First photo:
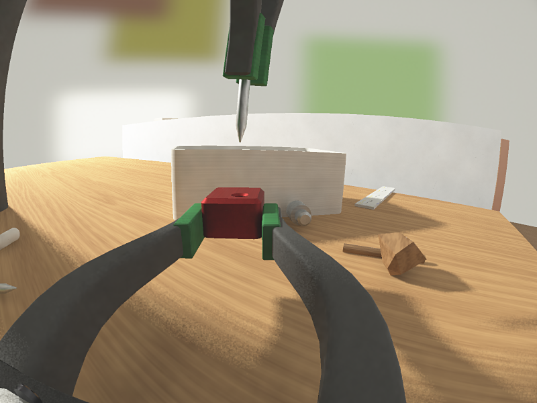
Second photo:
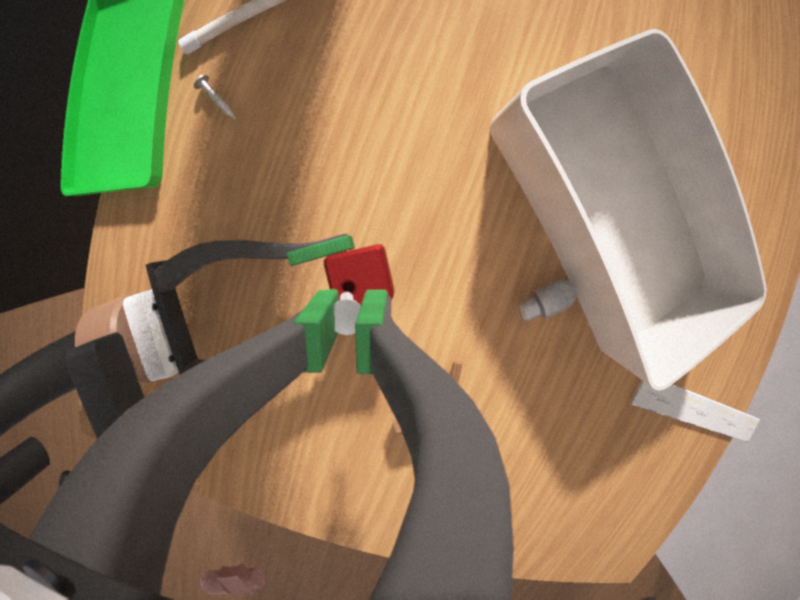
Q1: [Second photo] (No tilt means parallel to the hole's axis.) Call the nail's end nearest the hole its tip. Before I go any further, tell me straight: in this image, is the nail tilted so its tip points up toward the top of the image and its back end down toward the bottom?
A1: Yes
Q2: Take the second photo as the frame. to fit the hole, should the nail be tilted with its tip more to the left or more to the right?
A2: right
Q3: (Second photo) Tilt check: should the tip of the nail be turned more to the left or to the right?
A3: right
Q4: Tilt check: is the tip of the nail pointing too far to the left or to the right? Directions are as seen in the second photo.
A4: left
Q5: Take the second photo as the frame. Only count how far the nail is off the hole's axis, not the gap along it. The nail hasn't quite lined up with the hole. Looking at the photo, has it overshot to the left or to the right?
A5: It has overshot to the right.
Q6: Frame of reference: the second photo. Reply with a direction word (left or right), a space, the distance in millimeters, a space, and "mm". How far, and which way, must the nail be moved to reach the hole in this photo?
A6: left 3.2 mm
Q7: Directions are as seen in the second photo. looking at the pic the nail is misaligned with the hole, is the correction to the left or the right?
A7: to the left
